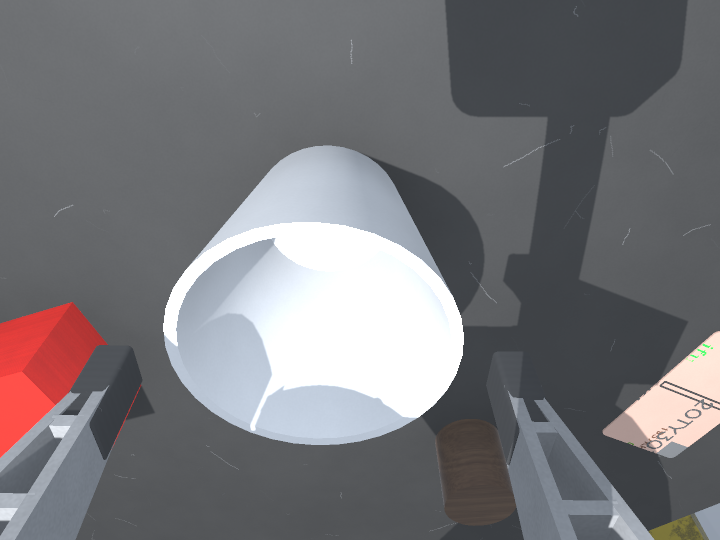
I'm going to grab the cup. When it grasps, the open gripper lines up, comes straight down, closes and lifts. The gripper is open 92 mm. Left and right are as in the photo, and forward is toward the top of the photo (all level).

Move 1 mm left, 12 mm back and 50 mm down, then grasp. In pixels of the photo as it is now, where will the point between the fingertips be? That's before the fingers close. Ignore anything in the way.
(322, 289)

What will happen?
It's held firmly, and lifts cleanly.
